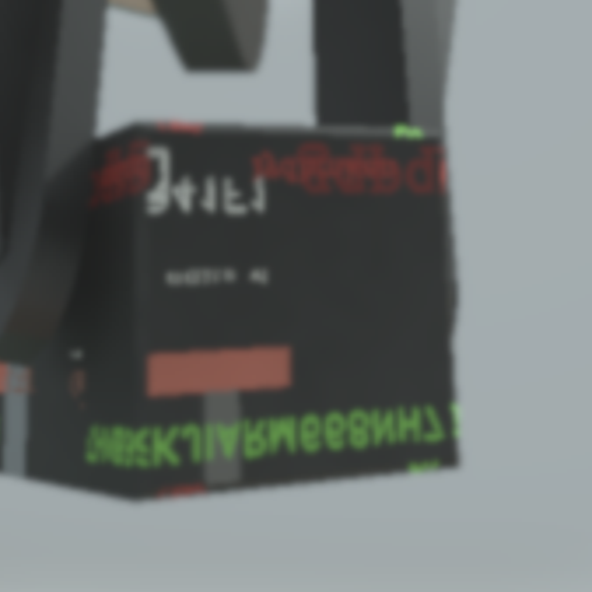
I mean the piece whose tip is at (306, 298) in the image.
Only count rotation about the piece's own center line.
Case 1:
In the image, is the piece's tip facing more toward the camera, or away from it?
toward
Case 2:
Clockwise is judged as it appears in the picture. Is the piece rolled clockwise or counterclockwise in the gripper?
counterclockwise
